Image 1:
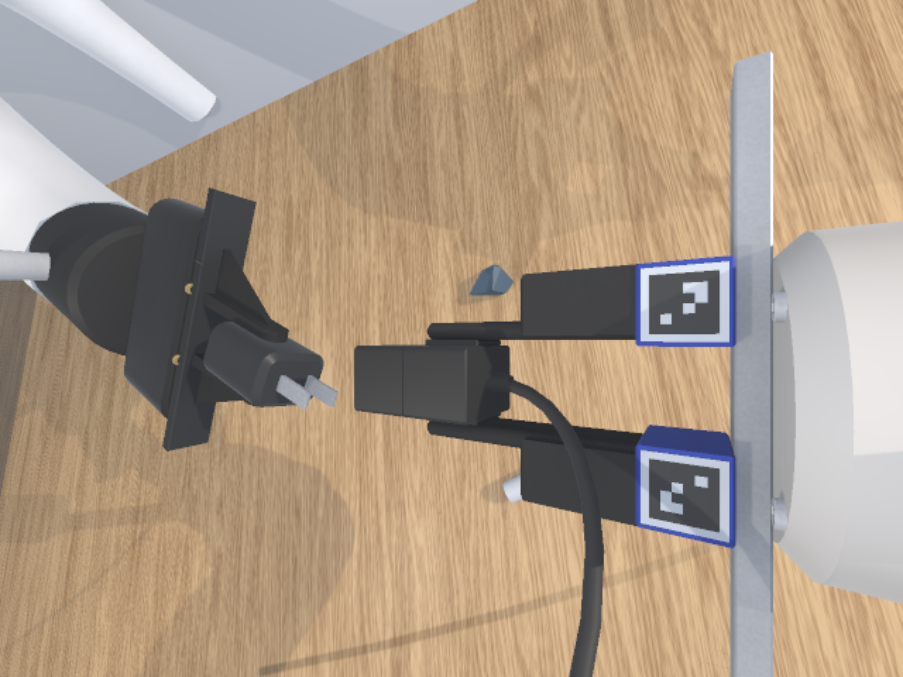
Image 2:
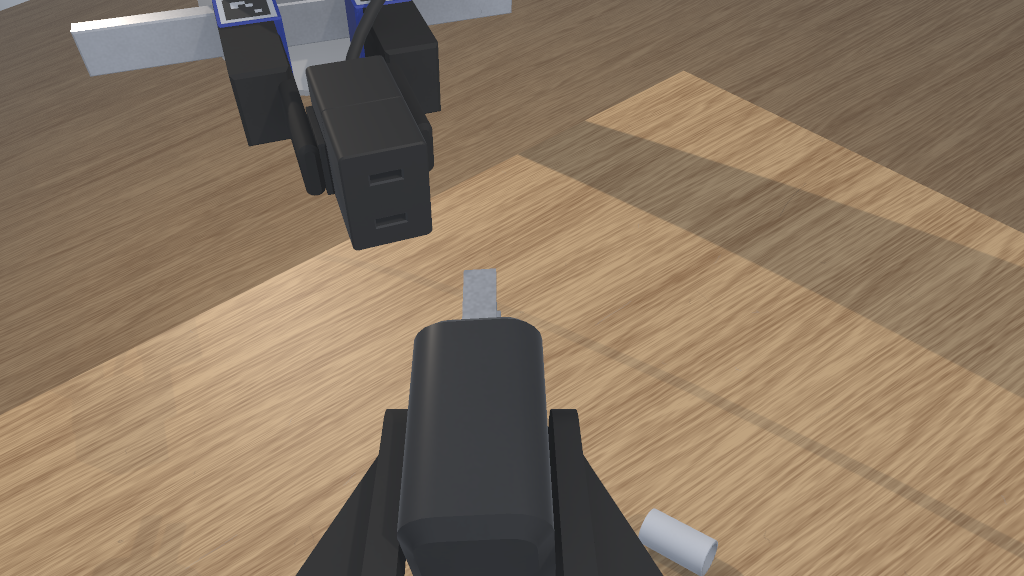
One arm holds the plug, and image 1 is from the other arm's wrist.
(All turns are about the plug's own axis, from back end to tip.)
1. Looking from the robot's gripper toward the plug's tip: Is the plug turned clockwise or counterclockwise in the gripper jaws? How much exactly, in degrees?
counterclockwise, 6 degrees
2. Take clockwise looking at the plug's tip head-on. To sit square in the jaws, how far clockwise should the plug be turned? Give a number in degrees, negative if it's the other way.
-6
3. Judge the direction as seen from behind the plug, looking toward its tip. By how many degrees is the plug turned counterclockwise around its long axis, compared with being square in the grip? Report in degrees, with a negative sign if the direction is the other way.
6
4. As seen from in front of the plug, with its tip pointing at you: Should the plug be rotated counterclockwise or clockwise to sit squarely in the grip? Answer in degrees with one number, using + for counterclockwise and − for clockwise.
6
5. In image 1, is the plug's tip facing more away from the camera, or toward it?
toward
